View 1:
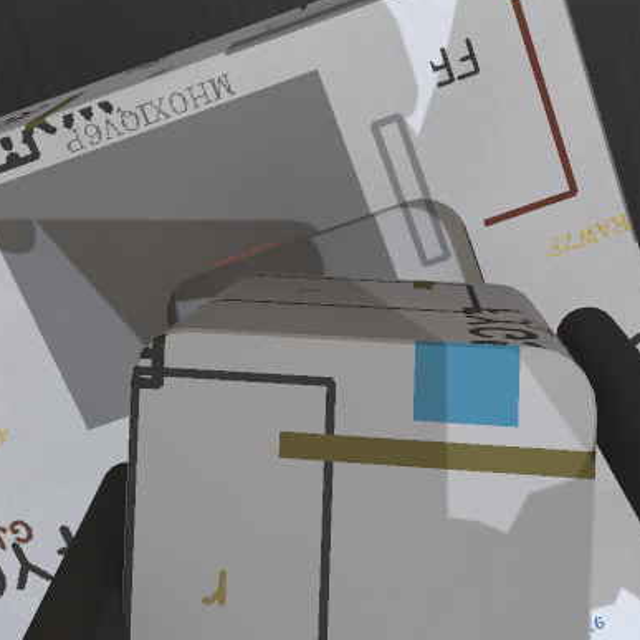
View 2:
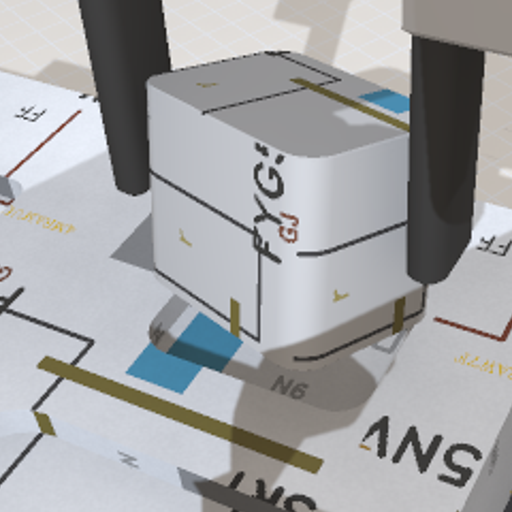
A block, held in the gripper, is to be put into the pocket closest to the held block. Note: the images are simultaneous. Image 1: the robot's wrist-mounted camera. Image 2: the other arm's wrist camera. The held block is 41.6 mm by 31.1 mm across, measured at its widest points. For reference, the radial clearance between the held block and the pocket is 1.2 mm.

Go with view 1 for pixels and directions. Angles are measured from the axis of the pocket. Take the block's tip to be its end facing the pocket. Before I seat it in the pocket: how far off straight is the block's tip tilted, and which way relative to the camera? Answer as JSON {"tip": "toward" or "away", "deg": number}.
{"tip": "away", "deg": 15.0}
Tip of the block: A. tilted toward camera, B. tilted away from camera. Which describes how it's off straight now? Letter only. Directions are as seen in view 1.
B
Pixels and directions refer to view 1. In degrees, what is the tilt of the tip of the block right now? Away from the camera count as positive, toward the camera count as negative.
+15.0°
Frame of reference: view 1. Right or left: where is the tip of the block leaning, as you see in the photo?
right
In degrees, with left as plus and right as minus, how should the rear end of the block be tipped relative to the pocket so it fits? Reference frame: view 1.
-5.5°
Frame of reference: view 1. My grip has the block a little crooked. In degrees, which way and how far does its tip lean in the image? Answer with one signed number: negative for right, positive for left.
-5.5°
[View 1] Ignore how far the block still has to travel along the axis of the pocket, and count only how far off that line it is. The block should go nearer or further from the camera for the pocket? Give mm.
Nearer, 3 mm.
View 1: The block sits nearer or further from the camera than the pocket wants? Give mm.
Further, 3 mm.
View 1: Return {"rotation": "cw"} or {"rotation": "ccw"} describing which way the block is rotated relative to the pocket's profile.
{"rotation": "cw"}
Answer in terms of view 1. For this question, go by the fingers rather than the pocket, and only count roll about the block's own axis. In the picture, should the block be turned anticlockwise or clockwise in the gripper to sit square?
anticlockwise
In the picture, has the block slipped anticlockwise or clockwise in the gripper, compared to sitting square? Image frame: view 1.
clockwise
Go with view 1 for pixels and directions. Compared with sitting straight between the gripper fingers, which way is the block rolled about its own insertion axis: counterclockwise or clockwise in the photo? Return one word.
clockwise
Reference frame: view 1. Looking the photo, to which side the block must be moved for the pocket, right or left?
Left
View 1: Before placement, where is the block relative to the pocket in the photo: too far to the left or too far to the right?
It's too far to the right.
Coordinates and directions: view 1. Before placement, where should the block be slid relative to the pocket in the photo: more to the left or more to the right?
It should be slid more to the left.
